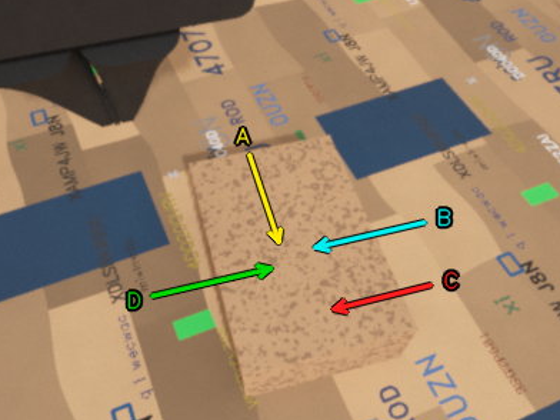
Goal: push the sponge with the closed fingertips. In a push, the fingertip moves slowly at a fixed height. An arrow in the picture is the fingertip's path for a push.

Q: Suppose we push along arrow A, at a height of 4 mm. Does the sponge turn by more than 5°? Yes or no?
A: No
